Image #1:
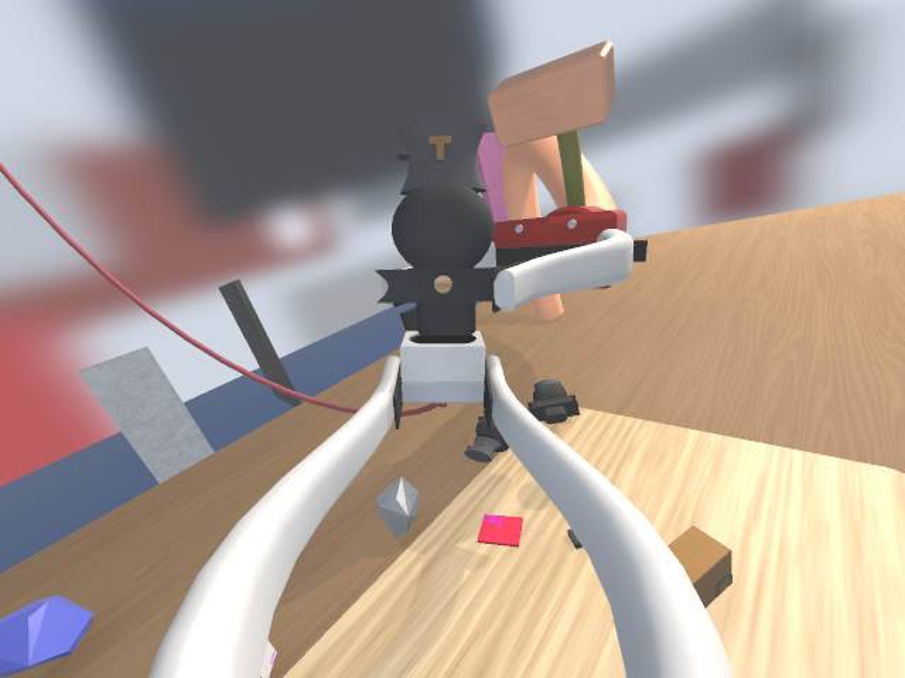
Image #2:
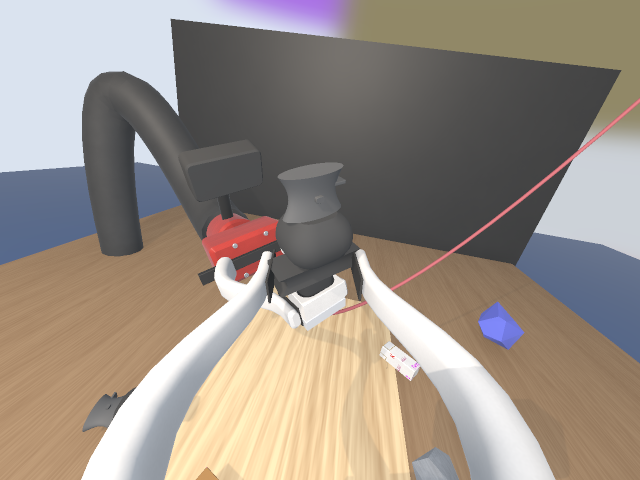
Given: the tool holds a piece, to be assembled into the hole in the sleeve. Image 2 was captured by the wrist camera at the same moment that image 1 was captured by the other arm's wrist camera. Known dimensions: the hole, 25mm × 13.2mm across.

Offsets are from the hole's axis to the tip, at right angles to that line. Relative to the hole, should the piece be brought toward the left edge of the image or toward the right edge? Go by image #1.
It should be brought toward the left edge.
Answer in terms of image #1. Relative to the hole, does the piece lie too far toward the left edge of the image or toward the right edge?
It lies too far toward the right edge.
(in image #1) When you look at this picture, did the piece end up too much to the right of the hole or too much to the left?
right
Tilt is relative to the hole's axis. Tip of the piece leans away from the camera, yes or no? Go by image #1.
No
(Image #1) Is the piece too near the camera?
No
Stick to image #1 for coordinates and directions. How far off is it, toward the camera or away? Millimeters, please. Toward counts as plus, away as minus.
-2.1 mm
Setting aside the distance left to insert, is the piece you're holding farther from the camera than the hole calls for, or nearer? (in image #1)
Farther
